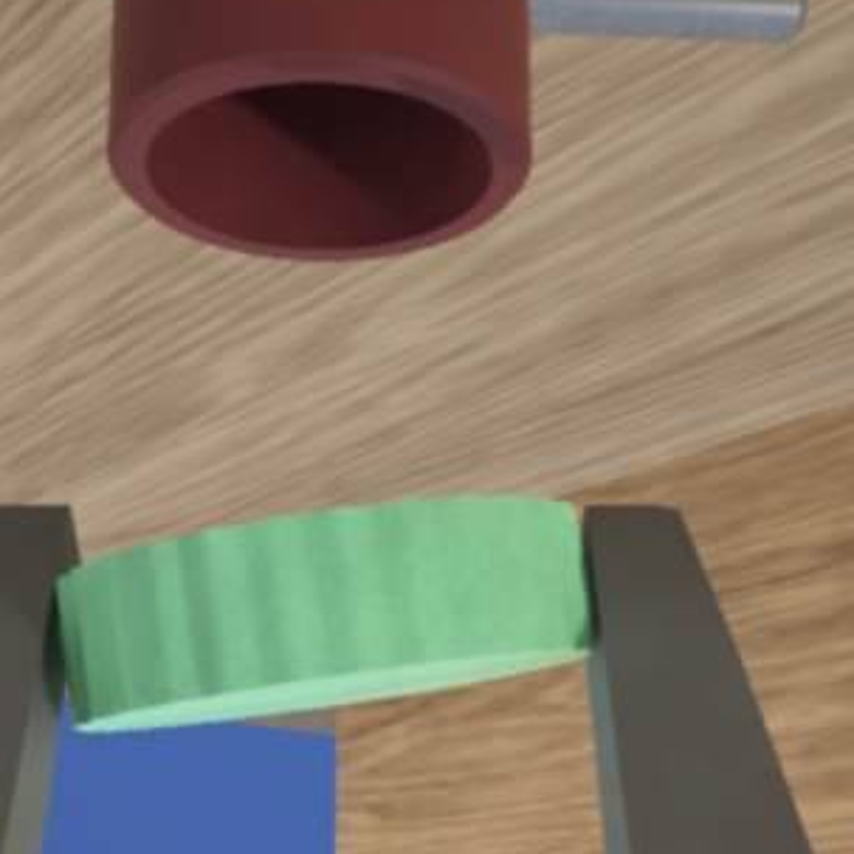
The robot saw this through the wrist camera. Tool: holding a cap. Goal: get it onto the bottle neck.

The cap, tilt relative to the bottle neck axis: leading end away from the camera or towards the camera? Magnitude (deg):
Towards, 8°

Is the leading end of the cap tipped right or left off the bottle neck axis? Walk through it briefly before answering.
Leading end at (316, 552)
10 mm back along its center line: (334, 672)
If it were straight, that would be at (315, 671)
The difference has a component of 18.8 px right
At about 12.31 px/mm, that's 18.8 / 12.31 = 1.5 mm
Its back end leans asin(1.5 / 10) = 9° that way, so its leading end points left
=> Left

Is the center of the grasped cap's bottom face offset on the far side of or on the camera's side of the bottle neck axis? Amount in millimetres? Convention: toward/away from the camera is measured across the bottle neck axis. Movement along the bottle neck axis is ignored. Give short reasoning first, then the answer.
Leading end at (316, 552), bottle neck at (320, 174)
Gap along the axis ≈ 34.1 mm
Pushed straight on, it lands at (320, 174)
Its miss has a component of 0.1 px towards the camera
Scale that way ≈ 5.54 px/mm
Offset = 0.1 / 5.54 = 0.0 mm
=> 0.0 mm

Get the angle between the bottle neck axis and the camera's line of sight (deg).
62°

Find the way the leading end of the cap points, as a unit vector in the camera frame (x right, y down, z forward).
[-0.15, -0.98, 0.09]

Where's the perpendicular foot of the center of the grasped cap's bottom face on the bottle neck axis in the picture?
(316, 552)
